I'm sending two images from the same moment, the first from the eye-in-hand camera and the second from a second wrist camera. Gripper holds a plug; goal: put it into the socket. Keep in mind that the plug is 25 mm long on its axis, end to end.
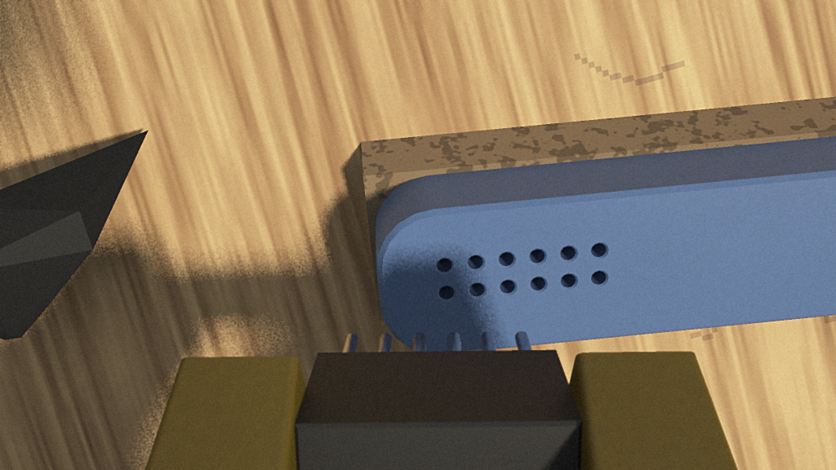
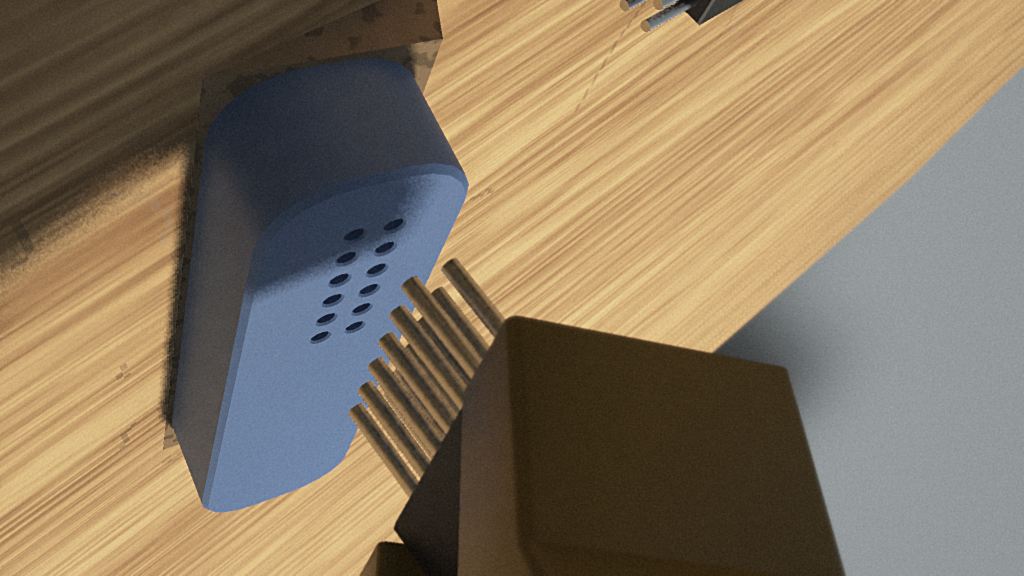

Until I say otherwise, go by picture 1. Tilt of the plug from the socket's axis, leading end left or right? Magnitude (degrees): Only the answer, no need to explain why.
2 degrees right

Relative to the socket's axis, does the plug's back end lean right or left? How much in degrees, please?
2 degrees left

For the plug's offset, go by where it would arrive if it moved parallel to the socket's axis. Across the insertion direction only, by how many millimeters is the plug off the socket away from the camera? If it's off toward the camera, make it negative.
+1 mm

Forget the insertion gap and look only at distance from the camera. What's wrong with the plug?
Too far from the camera.

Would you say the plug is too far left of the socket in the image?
Yes

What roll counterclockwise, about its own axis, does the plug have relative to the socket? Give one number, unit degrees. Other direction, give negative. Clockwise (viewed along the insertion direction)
-4

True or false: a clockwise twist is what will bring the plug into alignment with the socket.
False

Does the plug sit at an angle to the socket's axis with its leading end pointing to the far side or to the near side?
far side

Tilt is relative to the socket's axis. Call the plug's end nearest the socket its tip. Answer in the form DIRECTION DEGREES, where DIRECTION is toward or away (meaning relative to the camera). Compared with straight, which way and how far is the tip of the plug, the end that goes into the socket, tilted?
away 11
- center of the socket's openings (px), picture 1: (522,272)
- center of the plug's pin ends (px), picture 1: (436,354)
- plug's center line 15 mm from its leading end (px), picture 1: (437,417)
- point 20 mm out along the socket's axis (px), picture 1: (557,367)
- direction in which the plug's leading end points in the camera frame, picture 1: [0.01, -0.24, 0.97]
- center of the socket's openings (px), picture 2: (354,285)
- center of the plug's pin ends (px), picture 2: (399,341)
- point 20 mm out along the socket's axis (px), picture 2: (451,491)
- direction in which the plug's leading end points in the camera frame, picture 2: [-0.60, -0.74, 0.30]
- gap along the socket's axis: 11 mm
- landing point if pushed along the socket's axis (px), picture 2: (344,226)
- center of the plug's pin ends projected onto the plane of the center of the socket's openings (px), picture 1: (429,305)
